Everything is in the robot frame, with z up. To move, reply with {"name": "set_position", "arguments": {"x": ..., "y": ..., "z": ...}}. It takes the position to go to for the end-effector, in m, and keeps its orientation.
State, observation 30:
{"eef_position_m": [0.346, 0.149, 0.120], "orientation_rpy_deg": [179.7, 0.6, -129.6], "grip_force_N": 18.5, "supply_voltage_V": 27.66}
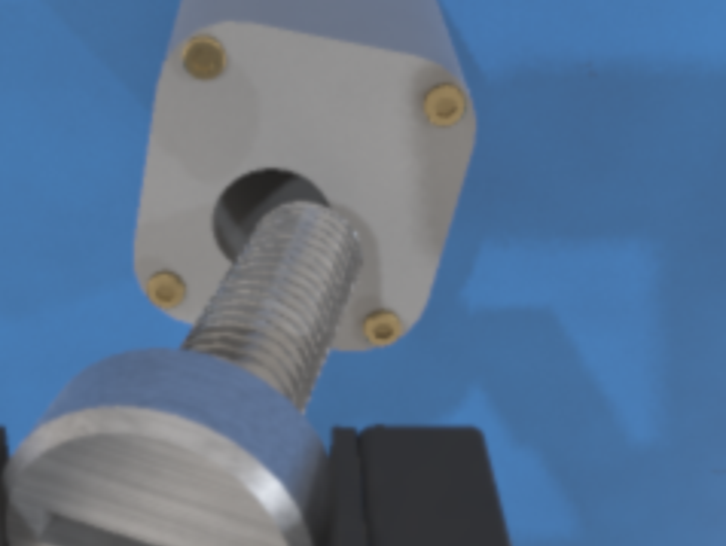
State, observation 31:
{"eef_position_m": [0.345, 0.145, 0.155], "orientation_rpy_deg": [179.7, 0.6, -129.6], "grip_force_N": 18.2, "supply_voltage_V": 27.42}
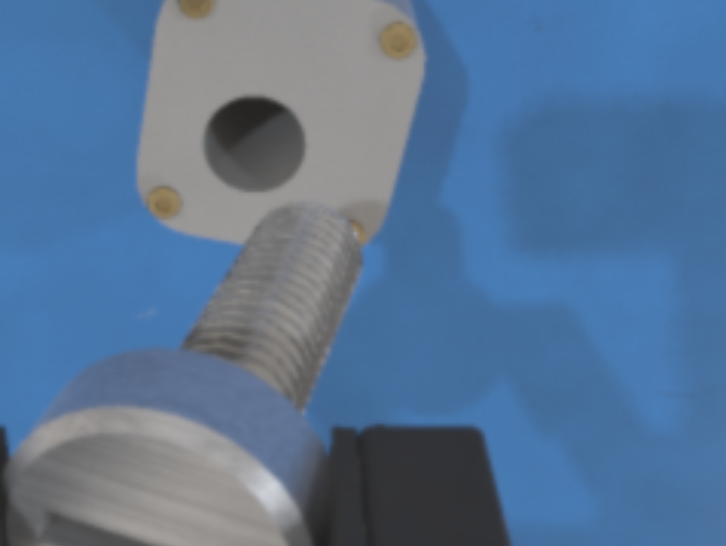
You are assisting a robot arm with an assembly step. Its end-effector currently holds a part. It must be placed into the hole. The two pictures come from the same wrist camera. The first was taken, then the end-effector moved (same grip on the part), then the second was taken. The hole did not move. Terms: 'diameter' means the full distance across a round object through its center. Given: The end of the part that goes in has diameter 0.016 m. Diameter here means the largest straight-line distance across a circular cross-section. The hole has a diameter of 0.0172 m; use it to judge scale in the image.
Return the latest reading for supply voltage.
27.42 V

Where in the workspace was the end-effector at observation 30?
[0.346, 0.149, 0.120]
